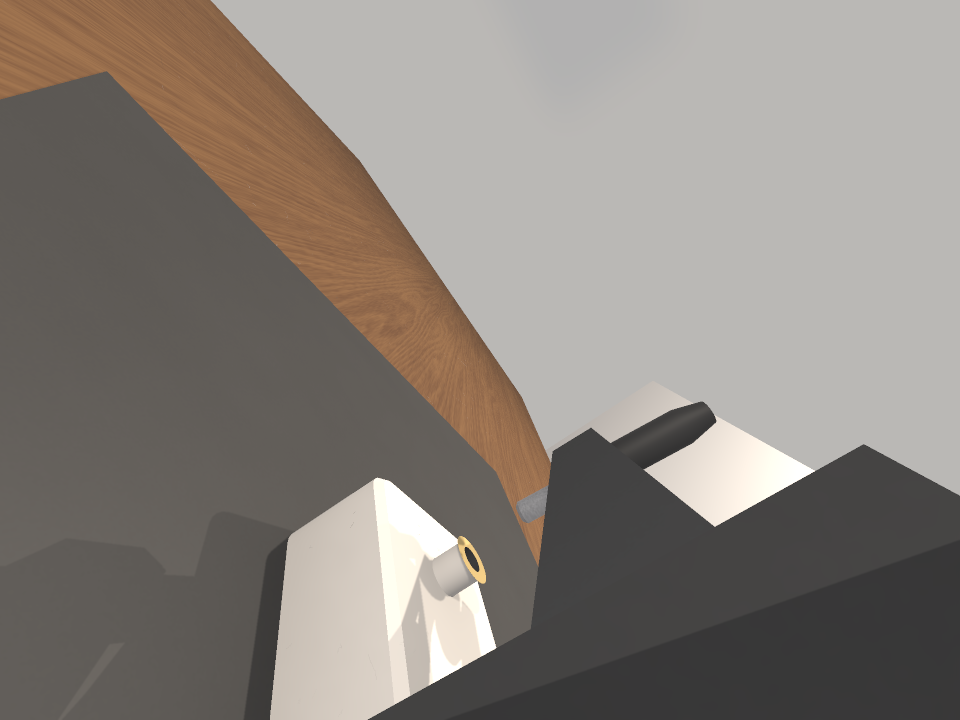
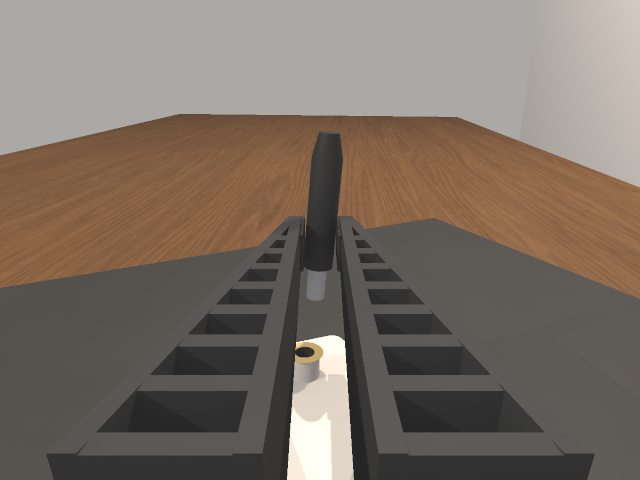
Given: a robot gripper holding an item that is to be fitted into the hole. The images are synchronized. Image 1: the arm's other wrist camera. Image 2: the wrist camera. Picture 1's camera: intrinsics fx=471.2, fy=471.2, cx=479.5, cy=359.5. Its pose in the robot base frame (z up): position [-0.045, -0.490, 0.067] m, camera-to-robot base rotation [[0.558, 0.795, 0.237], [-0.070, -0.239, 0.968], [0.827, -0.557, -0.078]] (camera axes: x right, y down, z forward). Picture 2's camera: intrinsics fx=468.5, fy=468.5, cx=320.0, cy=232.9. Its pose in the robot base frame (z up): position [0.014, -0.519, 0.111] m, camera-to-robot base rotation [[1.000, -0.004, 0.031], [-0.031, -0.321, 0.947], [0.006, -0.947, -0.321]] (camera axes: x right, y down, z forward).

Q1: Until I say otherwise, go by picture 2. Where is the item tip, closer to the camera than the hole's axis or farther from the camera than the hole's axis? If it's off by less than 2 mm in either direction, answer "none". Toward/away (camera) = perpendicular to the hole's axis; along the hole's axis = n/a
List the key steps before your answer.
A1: Picture 2: tip at [315, 298], hole at [304, 352]
Picture 1: tip at [519, 514], hole at [471, 559]
Let g be the gap along the axis, d the offset away from picture 2's camera, and s the offset to the right in picture 2
s ≈ 3.1 mm
In picture 2 it looks 15.9 mm out along the axis: 0.84 g + 0.54 d - 0.01 s = 15.9
In picture 1 it looks -2.8 mm across the axis (down is positive): -0.54 d + 0.84 s = -2.8
Solving: g = 12.5 mm, d = 10.0 mm
=> farther
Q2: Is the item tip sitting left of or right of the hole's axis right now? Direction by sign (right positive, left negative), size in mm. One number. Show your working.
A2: Tip at [315, 298], hole at [304, 352]
Gap along the axis ≈ 12.5 mm
Pushed straight in, it lands at [314, 334]
Its miss has a component of 10.0 px right
Scale that way ≈ 3.27 px/mm
Offset = 10.0 / 3.27 = 3.1 mm
=> +3.1
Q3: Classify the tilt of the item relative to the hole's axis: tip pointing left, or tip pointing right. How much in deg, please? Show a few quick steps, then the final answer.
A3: Tip at [315, 298]
50 mm back along its center line: [329, 134]
If it were straight, that would be at [315, 133]
The difference has a component of 14.0 px right
At about 3.66 px/mm, that's 14.0 / 3.66 = 3.8 mm
Its back end leans asin(3.8 / 50) = 4° that way, so its tip points left
=> left, 4°
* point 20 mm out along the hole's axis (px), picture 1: [547, 511]
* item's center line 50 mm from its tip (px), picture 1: [706, 413]
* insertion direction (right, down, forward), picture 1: [-0.83, 0.56, 0.08]
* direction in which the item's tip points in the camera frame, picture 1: [-0.87, 0.49, 0.06]
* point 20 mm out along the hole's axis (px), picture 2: [304, 290]
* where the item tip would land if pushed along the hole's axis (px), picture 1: [476, 541]
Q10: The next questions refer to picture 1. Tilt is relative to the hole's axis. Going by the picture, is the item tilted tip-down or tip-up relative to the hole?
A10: tip-up
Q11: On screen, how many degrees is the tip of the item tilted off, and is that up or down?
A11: 4°, up
